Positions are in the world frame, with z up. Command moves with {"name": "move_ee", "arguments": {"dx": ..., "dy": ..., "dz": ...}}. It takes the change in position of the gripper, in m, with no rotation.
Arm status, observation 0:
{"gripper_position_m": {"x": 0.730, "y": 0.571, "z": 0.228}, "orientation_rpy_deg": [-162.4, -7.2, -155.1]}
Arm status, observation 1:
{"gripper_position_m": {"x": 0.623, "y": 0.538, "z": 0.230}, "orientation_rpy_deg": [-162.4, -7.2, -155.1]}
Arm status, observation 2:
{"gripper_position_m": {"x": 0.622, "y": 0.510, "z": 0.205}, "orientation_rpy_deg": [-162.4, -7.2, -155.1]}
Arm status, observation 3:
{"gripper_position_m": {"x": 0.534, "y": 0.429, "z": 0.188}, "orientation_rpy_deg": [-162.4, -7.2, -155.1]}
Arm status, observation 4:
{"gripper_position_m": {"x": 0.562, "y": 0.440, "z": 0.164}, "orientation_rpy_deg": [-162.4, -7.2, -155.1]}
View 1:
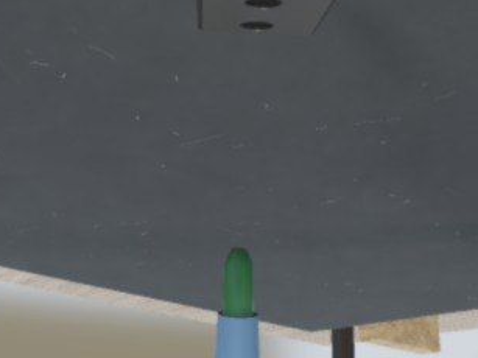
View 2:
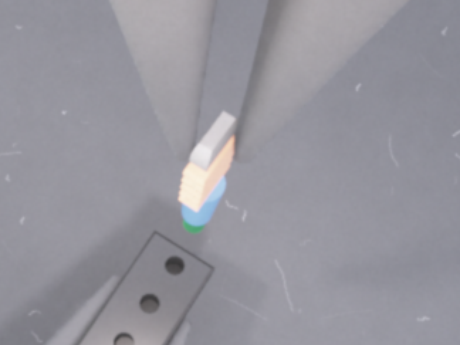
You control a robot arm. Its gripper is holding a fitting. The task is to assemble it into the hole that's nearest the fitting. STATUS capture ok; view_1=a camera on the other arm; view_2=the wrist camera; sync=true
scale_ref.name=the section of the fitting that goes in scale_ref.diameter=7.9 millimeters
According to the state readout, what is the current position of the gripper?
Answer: {"x": 0.562, "y": 0.440, "z": 0.164}

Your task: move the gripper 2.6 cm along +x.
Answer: {"name": "move_ee", "arguments": {"dx": 0.026, "dy": 0.000, "dz": 0.000}}

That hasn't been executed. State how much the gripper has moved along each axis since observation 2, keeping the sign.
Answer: {"x": -0.060, "y": -0.070, "z": -0.041}
